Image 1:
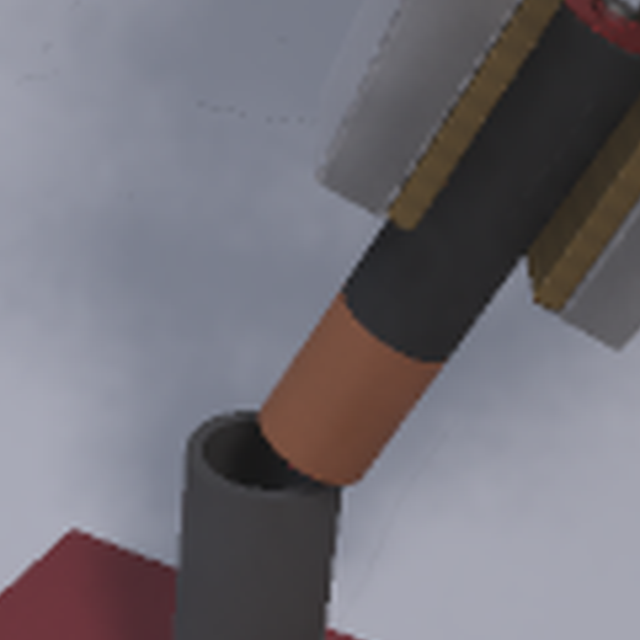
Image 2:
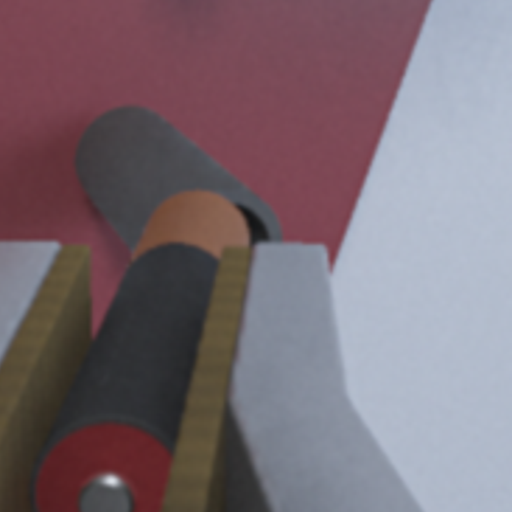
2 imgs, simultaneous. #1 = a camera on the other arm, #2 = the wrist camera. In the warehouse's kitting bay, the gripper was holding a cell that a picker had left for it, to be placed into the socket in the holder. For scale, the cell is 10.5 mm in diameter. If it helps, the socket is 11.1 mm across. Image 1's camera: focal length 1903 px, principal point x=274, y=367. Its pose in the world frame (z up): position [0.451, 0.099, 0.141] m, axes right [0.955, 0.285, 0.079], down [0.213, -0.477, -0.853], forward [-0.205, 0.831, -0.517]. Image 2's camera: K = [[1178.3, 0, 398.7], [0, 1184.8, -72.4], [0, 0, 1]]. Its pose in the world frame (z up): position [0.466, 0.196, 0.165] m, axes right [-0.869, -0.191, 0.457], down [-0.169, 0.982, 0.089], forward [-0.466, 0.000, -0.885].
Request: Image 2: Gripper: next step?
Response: Swing the cell's tail end 25 degrees right, pivoting on its tip. Shift the cell 3.8 mm right and 3.5 mm down in the image. Then slide it straight in.
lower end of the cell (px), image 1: x=310, y=444
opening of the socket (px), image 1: x=265, y=453
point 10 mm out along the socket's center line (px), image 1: x=275, y=355
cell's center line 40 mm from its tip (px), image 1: x=578, y=61
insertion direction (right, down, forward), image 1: [-0.08, 0.85, 0.52]
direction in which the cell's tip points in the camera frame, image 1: [-0.49, 0.74, 0.46]
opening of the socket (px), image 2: x=221, y=254
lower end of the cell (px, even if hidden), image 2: x=197, y=239
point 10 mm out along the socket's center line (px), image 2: x=254, y=287
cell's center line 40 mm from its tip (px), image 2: x=121, y=459
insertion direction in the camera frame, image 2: [-0.46, -0.09, 0.88]
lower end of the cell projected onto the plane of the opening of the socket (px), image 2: x=186, y=227
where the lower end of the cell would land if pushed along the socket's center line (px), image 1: x=306, y=480
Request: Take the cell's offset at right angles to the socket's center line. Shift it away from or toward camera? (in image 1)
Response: Away
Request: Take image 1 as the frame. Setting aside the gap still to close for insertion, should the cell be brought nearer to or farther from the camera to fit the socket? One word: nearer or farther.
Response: farther
